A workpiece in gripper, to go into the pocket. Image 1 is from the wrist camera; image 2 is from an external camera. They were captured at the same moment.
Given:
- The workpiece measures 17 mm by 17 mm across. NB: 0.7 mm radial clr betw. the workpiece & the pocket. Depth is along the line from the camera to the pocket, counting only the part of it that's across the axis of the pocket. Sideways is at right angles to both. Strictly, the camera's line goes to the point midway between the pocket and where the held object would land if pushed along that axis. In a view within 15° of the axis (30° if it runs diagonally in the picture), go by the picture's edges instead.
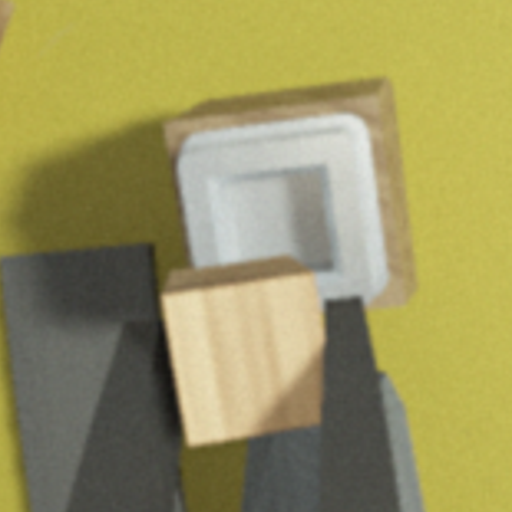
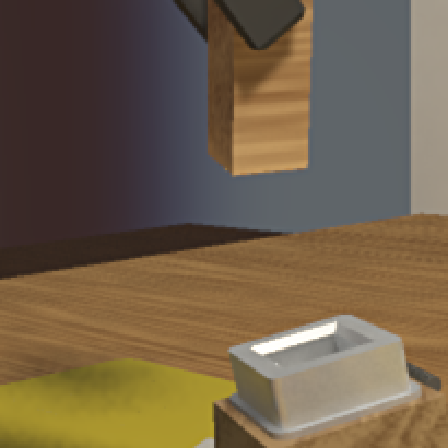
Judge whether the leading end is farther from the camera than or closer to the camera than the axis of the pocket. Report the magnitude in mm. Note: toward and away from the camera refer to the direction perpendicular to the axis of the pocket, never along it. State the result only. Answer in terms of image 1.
3.0 mm farther
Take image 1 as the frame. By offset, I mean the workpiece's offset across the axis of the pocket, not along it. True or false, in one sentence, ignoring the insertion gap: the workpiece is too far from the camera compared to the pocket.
True, it is too far from the camera.
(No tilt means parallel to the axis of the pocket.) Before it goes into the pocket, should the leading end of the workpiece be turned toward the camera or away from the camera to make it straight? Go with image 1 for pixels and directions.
toward
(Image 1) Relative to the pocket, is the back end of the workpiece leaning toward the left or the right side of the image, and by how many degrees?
Toward the right side, 4.3 degrees
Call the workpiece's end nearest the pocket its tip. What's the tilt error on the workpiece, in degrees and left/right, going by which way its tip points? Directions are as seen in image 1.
4.3° left
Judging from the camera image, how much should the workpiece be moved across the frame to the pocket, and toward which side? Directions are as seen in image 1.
2.3 mm toward the left
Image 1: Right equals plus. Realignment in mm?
-2.3 mm
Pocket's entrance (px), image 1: (275,230)
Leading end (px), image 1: (239,320)
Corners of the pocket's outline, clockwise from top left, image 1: (217,186), (318,173), (333,273), (233,285)
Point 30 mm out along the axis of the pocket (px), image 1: (249,272)
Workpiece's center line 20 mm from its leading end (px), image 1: (244,337)
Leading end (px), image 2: (256,161)
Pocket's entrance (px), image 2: (311,344)
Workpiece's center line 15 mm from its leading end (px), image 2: (257,94)
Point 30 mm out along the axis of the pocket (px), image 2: (284,216)
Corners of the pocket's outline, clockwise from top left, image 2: (260,347), (332,325), (365,341), (288,364)
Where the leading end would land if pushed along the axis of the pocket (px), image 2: (296,348)
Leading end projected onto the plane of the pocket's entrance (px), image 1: (278,250)
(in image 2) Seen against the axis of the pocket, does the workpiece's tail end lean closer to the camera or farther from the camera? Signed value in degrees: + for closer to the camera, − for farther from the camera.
9.3
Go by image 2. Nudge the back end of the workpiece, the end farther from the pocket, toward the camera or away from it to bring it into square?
Away from it
